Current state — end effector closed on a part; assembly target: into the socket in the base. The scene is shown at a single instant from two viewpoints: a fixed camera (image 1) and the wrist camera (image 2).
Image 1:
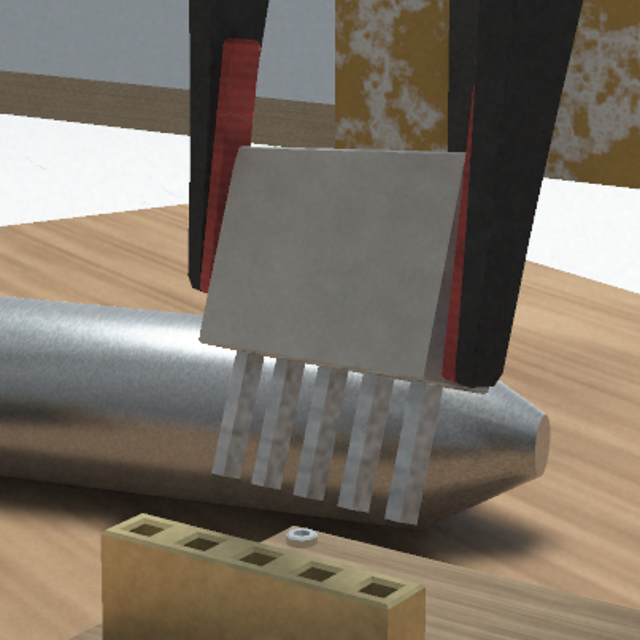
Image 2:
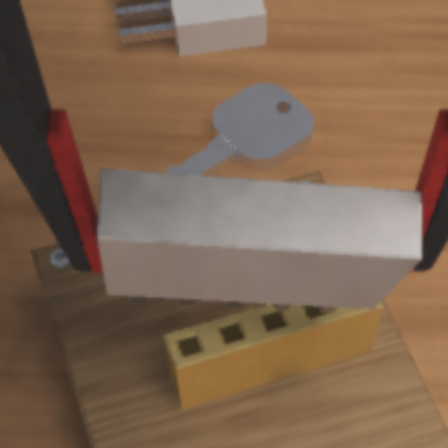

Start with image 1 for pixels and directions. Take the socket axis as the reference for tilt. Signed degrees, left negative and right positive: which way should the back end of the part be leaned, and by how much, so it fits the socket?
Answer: -11°
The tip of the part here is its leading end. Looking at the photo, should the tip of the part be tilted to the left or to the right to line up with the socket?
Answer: To the right.
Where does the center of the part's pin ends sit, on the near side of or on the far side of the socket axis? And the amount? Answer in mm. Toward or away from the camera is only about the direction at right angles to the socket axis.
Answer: 4.6 mm to the near side
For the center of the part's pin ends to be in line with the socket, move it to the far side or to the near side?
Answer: far side
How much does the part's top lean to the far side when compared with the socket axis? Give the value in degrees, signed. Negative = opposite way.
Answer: 17
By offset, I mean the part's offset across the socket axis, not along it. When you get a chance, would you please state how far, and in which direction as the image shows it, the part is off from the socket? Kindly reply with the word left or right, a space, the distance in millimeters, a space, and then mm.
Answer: right 5.6 mm
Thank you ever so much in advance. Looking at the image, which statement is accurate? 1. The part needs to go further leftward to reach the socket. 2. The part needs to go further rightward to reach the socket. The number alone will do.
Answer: 1
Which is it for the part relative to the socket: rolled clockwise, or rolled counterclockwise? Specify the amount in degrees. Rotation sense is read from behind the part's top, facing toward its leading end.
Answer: 20° clockwise
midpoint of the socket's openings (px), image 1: x=257, y=555
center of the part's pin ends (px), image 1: x=308, y=497
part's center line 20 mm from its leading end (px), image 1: x=343, y=317
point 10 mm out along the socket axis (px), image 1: x=257, y=470
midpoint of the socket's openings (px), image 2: x=273, y=319
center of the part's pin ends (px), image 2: x=234, y=300
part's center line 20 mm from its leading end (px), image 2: x=247, y=261
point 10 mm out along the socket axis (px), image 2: x=275, y=285
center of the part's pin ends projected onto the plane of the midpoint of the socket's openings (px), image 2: x=235, y=328
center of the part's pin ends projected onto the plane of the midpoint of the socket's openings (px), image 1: x=308, y=570
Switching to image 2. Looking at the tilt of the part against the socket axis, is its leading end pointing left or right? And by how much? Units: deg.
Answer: 7° left
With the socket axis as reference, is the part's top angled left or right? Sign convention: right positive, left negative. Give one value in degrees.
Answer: 7
